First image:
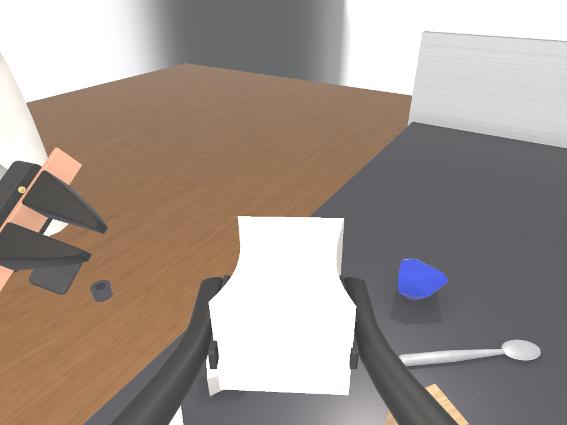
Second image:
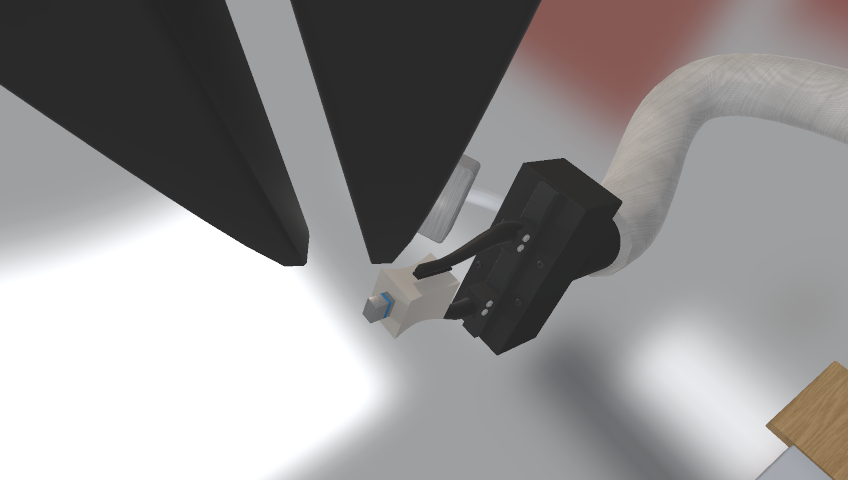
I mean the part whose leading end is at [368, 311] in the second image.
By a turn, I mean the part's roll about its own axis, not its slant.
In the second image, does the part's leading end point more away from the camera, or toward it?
Toward
